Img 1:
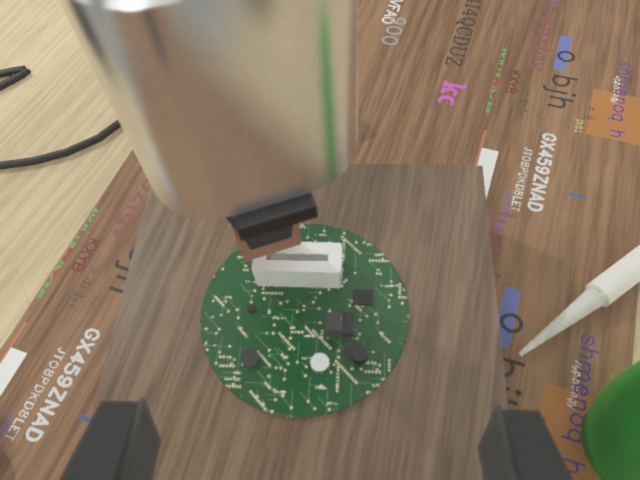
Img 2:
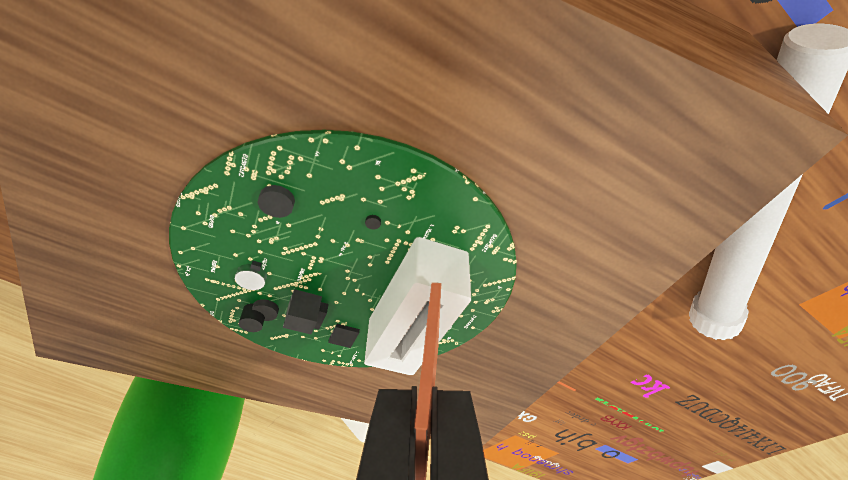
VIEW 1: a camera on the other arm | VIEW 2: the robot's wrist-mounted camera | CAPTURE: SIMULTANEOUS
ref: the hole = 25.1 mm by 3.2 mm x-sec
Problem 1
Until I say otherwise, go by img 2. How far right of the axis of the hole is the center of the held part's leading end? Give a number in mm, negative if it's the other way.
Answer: +4.8

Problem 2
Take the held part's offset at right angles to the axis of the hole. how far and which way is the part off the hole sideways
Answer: 4.8 mm right

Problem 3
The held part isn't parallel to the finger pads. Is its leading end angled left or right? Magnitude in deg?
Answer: right, 5 degrees

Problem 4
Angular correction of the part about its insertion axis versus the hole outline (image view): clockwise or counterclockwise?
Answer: clockwise

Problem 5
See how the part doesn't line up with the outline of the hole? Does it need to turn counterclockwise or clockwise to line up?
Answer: clockwise

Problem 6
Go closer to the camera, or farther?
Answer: Farther.

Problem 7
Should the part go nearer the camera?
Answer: No

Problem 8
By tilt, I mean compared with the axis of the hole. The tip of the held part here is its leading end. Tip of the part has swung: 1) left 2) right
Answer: 2

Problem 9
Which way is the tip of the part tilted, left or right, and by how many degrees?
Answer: Right, 5 degrees
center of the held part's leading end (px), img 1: [272, 251]
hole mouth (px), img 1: [297, 256]
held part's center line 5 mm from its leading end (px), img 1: [271, 245]
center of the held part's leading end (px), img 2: [435, 316]
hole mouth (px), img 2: [413, 333]
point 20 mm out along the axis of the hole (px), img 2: [410, 413]
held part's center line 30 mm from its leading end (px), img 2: [421, 448]
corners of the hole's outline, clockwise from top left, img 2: [428, 302], [441, 305], [401, 361], [389, 358]
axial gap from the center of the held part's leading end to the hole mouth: 1.4 mm
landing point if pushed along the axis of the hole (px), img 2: [435, 311]
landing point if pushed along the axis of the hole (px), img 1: [272, 253]

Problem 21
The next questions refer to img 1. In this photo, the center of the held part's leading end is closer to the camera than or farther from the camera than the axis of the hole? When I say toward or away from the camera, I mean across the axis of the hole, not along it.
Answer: farther

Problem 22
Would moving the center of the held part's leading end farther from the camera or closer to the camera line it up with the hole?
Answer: closer
